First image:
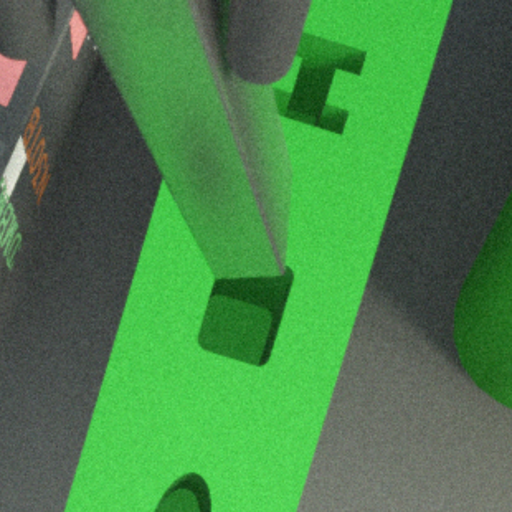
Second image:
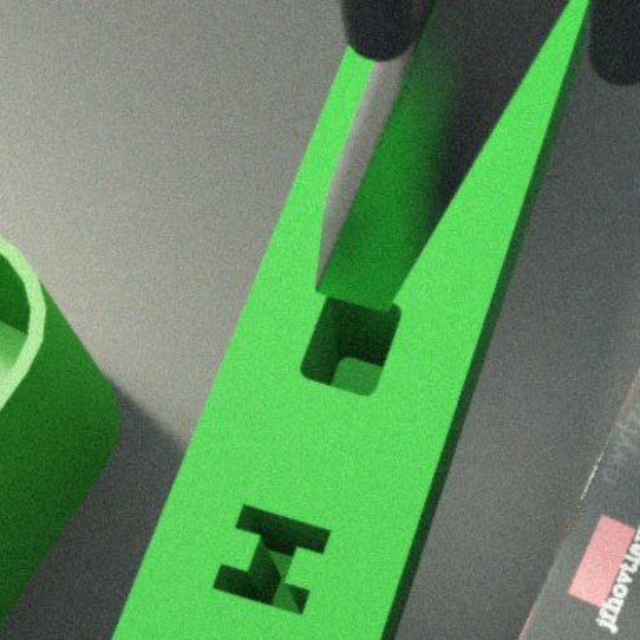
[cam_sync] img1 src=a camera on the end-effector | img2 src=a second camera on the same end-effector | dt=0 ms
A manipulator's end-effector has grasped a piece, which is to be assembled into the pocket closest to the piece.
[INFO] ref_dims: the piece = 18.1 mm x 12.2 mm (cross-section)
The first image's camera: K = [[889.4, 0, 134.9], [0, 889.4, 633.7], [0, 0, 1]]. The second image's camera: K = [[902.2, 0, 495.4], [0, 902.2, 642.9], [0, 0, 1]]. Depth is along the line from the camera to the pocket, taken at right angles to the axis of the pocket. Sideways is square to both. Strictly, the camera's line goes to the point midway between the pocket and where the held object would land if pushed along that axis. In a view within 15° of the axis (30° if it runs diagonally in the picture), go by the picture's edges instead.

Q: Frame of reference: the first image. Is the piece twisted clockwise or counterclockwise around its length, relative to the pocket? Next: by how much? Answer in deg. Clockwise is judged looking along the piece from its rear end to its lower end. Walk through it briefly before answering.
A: Across its lower end, its midline runs from [217, 226] to [289, 222]
Matched to the pocket, that would run from [218, 219] to [287, 230]
So it's rolled about 13° counterclockwise
Final answer: 13° counterclockwise
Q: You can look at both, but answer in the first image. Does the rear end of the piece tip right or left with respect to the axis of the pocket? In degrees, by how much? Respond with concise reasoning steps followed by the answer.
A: Lower end at [252, 224]
50 mm back along its center line: [178, 21]
If it were straight, that would be at [316, 37]
The difference has a component of 136.6 px left
At about 8.81 px/mm, that's 136.6 / 8.81 = 15.5 mm
Its rear end leans asin(15.5 / 50) = 18° that way, so its lower end points right
Final answer: 18° left
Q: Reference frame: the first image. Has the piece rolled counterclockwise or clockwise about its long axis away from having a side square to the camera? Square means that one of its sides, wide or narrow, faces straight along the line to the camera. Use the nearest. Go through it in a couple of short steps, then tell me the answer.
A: Across its lower end, its midline runs from [217, 226] to [289, 222]
Square to the camera, that would run from [219, 240] to [287, 207]
So it's rolled about 24° clockwise
Final answer: clockwise
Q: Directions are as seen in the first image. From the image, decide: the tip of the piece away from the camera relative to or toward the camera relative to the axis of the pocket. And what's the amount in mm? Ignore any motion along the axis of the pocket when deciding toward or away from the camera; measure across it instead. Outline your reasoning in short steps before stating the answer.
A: The first image: lower end at [252, 224], pocket at [245, 307]
The second image: lower end at [356, 252], pocket at [351, 340]
Let g be the gap along the axis, d the offset away from the first image's camera, and s the offset to the right in the first image
s ≈ -4.1 mm
In the first image it looks 12.5 mm out along the axis: 0.33 g + 0.94 d + 0.03 s = 12.5
In the second image it looks 13.4 mm out along the axis: 0.51 g - 0.76 d + 0.41 s = 13.4
Solving: g = 32.6 mm, d = 2.0 mm
Final answer: 2.0 mm away
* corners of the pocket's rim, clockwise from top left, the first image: [224, 245], [297, 268], [266, 369], [194, 347]
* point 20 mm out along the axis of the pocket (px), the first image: [260, 272]
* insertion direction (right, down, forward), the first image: [-0.01, -0.04, 1.00]
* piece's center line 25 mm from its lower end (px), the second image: [401, 156]
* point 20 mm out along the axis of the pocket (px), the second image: [343, 280]
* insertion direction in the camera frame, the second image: [-0.09, 0.21, 0.97]
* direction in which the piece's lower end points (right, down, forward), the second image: [-0.39, 0.14, 0.91]
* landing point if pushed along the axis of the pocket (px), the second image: [367, 356]
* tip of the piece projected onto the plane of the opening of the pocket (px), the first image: [230, 291]
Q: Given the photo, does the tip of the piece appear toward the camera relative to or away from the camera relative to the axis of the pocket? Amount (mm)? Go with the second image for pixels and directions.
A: 3.7 mm toward
